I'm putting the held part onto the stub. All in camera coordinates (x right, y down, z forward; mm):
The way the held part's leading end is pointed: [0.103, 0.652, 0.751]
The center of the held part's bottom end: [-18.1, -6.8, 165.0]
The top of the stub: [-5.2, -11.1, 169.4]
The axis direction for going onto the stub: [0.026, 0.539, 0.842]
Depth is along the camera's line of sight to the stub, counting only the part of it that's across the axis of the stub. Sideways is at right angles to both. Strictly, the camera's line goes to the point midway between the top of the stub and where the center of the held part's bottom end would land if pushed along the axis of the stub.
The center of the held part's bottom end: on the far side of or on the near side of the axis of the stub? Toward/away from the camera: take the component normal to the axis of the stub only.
Near side
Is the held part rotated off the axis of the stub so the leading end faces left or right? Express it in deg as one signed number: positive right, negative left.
3
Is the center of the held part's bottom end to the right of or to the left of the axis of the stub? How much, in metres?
0.0136 m left
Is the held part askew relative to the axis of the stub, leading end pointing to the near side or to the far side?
Near side
